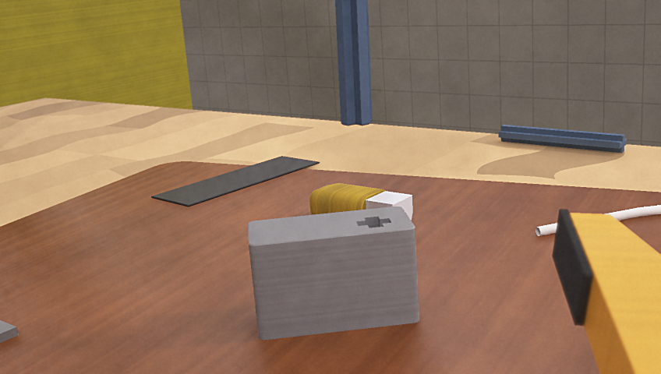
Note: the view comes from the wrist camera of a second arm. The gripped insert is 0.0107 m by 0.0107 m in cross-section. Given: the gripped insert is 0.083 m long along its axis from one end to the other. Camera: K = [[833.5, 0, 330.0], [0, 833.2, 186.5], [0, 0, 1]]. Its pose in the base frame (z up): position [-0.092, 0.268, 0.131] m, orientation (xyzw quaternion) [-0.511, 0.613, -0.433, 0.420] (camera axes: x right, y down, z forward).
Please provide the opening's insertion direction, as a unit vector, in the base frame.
[0.00, 0.00, -1.00]
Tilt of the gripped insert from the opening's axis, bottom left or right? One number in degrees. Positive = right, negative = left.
-1
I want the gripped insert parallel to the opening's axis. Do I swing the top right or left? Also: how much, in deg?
Left, 1°
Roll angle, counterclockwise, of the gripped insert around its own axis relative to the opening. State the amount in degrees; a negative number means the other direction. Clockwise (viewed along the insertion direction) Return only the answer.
29
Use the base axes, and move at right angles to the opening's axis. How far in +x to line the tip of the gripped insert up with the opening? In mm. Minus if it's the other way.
4
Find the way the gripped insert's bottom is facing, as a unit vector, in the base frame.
[0.00, 0.02, -1.00]
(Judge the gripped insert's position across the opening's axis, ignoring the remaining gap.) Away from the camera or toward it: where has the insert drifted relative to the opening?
Toward it
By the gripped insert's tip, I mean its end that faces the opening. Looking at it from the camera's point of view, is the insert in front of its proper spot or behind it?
front
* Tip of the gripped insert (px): (356, 123)
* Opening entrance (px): (373, 222)
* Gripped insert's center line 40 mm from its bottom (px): (351, 4)
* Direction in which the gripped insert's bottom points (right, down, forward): [0.05, 0.96, 0.27]
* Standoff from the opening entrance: 38 mm
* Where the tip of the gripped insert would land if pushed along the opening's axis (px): (363, 226)
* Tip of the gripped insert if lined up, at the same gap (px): (367, 120)
